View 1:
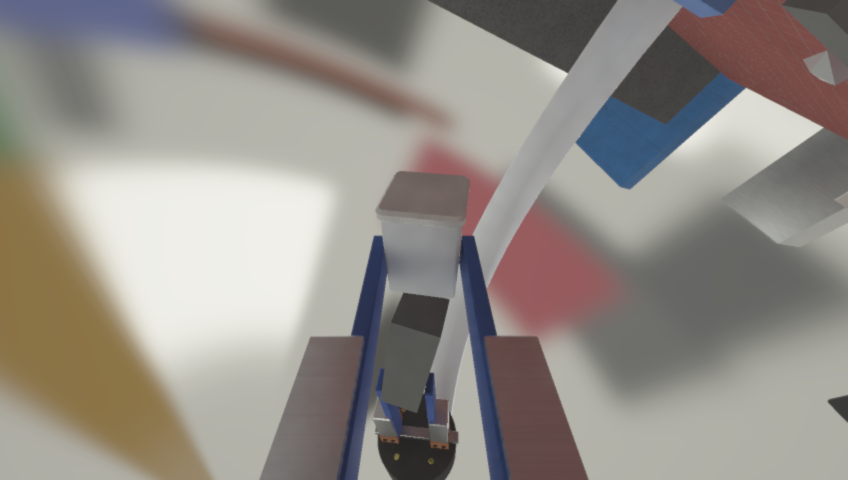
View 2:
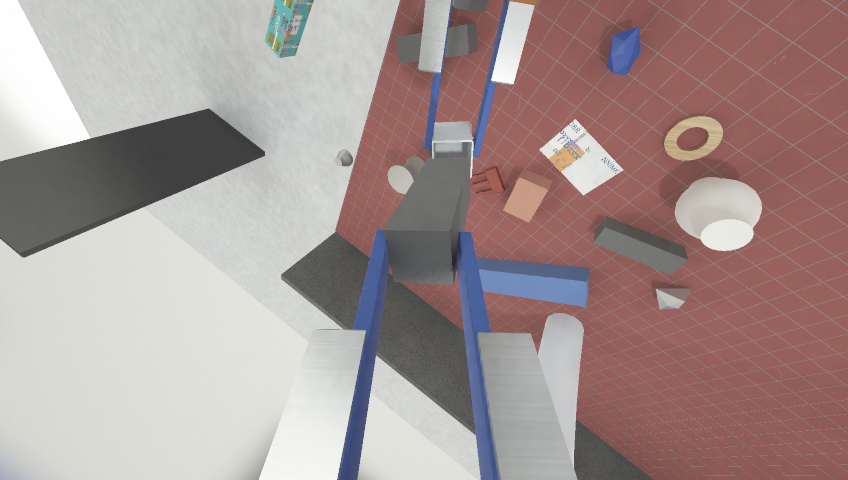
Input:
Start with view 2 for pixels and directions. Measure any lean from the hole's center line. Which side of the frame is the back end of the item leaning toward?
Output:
Left
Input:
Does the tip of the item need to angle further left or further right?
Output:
Further left
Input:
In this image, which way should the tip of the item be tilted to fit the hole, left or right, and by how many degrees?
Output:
Left, 8 degrees
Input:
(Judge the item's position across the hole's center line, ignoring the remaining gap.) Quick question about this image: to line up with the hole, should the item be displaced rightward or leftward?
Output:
It should be displaced rightward.
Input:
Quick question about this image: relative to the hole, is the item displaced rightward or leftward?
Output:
It's displaced leftward.
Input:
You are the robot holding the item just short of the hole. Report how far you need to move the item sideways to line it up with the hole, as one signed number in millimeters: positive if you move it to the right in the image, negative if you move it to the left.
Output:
+3 mm
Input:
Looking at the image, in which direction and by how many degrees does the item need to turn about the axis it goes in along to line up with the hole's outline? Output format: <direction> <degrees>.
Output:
clockwise 4
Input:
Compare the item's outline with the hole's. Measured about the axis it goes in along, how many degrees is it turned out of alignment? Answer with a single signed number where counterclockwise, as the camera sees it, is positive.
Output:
+4 degrees
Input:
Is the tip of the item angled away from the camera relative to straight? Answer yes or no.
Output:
yes
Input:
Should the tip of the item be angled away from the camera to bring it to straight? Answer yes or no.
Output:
no
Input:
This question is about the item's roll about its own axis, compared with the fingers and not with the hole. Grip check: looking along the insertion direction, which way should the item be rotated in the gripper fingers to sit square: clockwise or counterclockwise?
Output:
Clockwise
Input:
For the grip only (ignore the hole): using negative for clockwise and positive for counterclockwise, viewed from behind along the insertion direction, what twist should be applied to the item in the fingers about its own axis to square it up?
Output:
-7°
